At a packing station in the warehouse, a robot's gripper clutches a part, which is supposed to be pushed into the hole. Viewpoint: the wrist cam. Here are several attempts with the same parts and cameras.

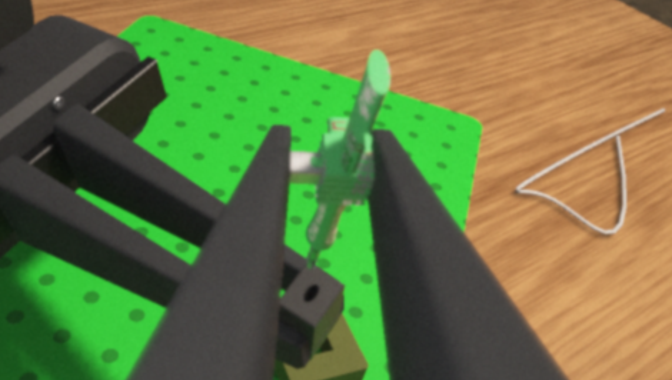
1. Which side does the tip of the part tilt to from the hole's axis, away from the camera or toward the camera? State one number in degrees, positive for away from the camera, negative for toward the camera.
6
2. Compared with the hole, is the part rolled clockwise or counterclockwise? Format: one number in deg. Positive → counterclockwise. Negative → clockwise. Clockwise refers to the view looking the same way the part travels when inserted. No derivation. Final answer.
36
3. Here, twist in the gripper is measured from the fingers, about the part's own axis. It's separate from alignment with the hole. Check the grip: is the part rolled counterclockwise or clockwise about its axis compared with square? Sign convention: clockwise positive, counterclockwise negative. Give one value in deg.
-4
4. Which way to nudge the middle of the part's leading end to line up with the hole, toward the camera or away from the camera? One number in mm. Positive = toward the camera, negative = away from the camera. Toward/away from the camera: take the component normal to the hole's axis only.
-0.7
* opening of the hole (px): (311, 293)

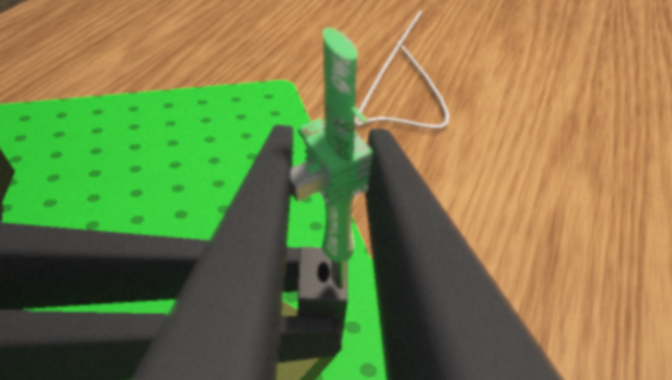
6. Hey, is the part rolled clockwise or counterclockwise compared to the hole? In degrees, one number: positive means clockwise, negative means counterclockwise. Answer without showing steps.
-31
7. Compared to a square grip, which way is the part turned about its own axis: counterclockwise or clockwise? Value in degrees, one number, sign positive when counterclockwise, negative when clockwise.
31
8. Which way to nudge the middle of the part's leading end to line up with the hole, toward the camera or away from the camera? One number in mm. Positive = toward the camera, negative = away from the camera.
-4.0
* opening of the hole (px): (323, 272)

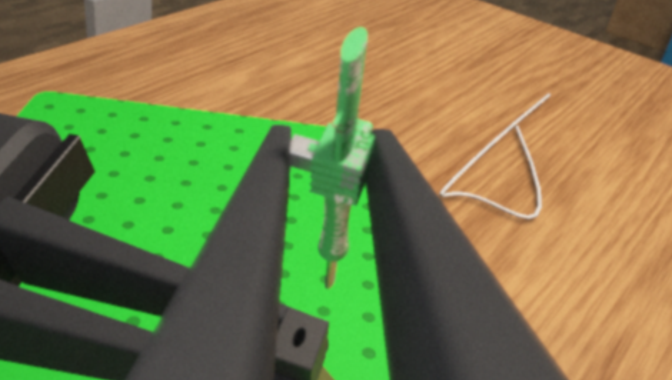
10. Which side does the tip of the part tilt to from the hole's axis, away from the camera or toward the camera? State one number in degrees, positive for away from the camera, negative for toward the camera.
2
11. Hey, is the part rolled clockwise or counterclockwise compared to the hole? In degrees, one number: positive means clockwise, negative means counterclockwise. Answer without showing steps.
0
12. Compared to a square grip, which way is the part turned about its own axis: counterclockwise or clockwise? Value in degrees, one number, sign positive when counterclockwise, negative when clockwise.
-18
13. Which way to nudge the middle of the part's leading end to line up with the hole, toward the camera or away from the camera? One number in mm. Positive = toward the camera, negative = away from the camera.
2.1
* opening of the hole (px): (299, 337)

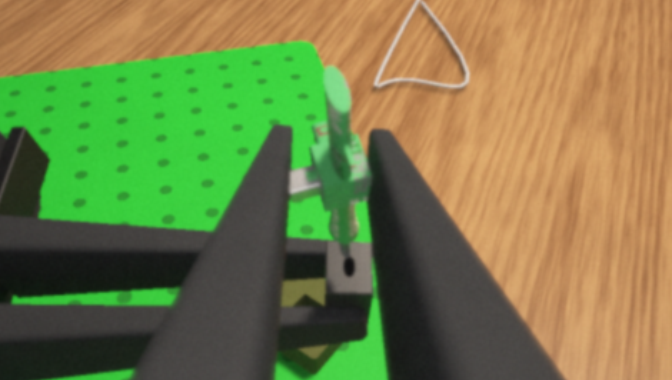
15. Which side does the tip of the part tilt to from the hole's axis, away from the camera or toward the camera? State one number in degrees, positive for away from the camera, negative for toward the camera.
8
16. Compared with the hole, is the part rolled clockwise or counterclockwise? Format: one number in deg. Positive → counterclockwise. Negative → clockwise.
17
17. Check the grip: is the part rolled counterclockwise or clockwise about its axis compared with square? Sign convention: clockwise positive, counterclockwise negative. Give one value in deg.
-17
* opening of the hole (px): (349, 266)

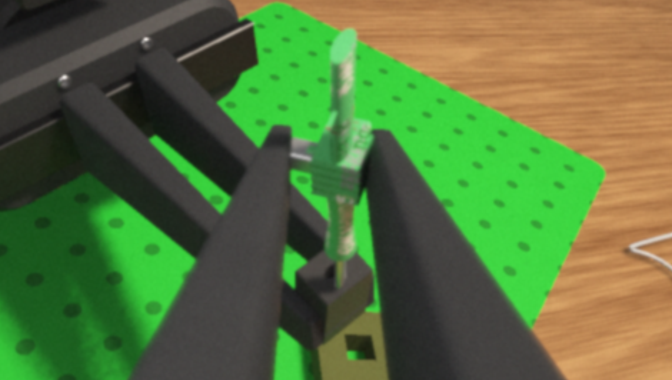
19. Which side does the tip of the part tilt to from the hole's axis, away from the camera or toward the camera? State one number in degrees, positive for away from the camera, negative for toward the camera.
1
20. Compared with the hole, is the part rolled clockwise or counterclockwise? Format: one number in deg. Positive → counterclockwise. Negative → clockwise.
31
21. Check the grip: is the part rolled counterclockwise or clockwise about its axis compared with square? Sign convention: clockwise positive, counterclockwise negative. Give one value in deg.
17
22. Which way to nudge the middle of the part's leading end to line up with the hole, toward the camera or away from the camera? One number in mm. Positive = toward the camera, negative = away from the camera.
-3.6
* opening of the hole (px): (334, 270)

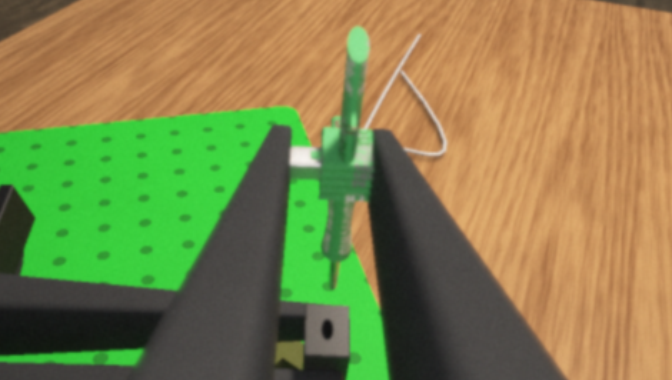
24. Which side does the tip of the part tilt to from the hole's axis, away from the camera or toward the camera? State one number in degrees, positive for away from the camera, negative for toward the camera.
0
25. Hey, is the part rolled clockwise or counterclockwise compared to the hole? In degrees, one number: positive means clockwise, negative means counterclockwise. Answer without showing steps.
0
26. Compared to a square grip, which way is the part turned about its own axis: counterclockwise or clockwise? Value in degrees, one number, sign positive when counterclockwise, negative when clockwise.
0
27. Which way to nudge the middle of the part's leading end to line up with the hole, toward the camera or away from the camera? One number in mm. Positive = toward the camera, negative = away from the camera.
0.0
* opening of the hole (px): (327, 329)
